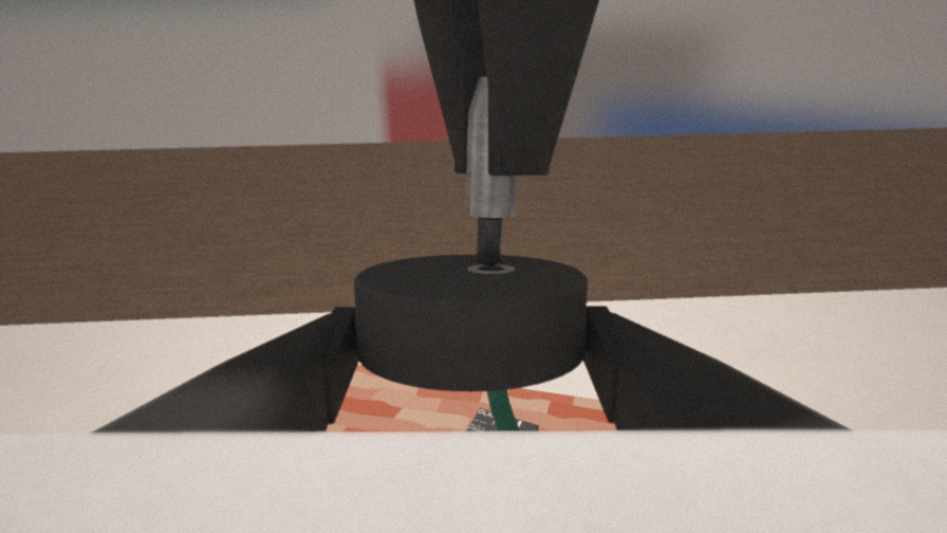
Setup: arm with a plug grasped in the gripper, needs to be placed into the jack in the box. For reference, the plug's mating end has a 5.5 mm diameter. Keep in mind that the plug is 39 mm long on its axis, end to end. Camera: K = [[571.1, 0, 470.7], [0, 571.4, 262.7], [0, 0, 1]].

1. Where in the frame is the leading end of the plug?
(488, 264)
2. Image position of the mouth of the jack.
(491, 268)
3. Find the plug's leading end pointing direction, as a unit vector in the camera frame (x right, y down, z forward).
[-0.03, 0.98, 0.20]
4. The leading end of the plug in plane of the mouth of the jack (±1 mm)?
Yes
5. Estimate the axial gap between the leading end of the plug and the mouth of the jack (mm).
0 mm
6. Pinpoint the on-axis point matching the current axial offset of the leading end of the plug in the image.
(491, 267)
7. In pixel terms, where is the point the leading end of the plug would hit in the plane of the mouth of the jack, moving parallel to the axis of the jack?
(488, 265)
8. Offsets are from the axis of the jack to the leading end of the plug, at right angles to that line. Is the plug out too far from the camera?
Yes
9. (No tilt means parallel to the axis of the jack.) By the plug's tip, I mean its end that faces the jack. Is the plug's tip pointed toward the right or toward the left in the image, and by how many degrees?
Toward the left, 2.1°
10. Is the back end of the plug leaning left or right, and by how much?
Right, 2.1°
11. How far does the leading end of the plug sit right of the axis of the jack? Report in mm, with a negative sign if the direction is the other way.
-1
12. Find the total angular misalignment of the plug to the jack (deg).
2.2 deg
